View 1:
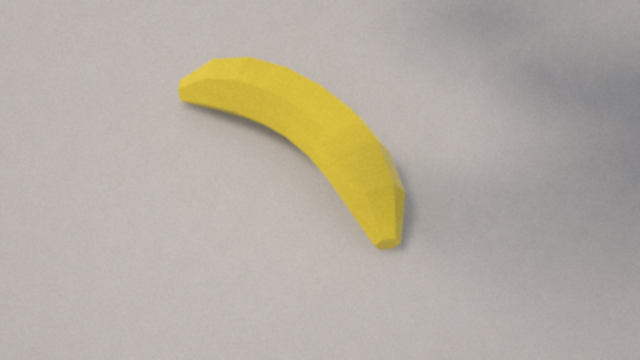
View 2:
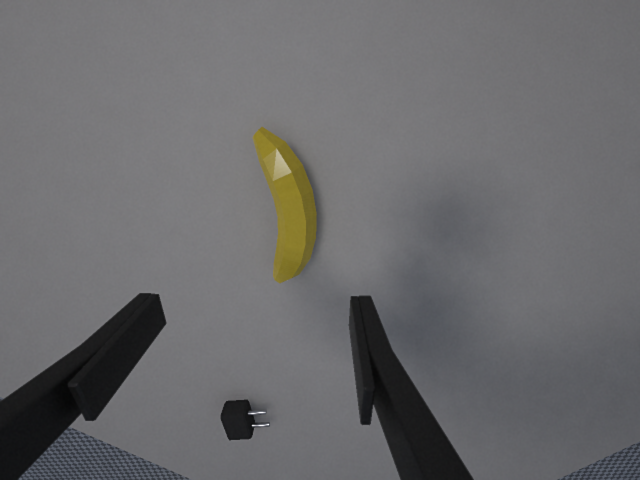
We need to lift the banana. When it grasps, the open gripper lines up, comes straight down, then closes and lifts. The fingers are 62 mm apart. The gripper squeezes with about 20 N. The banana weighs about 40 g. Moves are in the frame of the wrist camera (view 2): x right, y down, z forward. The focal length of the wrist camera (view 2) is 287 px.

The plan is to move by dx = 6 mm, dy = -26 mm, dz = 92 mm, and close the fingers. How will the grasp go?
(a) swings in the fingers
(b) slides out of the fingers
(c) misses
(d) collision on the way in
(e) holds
c
